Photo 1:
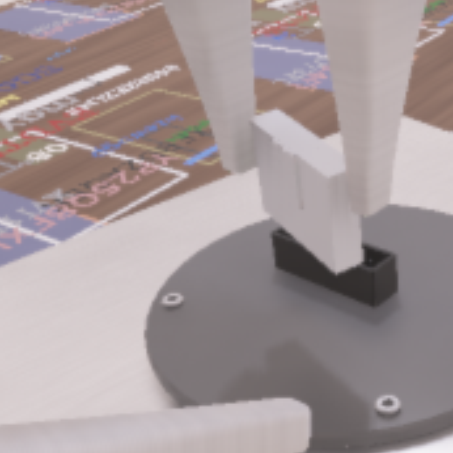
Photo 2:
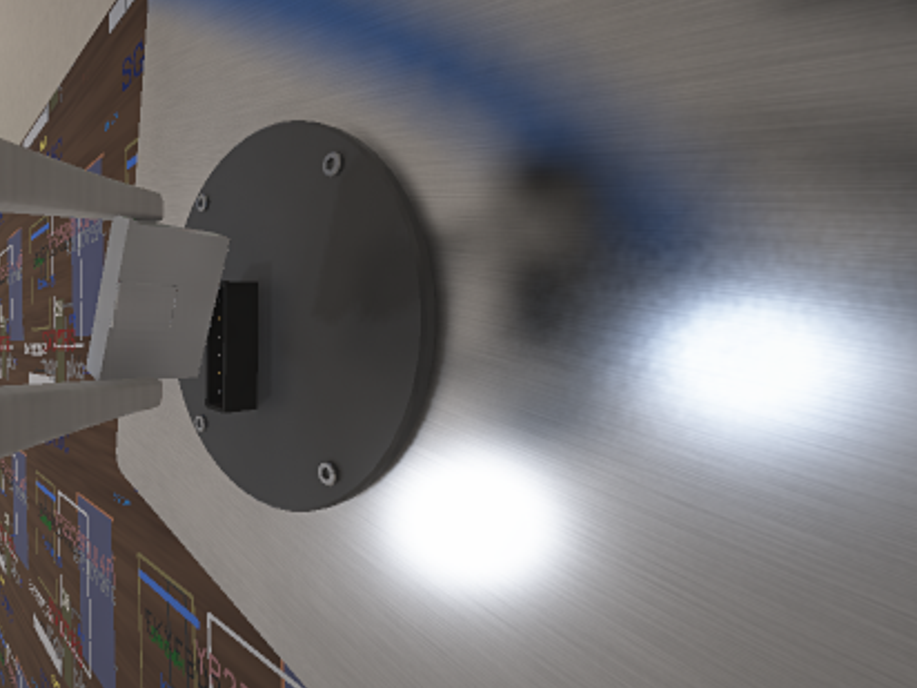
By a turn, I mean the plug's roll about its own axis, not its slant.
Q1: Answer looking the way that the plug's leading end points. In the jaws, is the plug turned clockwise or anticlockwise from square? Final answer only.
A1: clockwise

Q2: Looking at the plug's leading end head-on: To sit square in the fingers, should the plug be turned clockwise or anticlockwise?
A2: clockwise

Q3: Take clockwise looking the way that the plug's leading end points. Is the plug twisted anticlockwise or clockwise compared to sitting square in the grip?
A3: clockwise

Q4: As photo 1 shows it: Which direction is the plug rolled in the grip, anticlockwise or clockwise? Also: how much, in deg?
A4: clockwise, 17.0 degrees
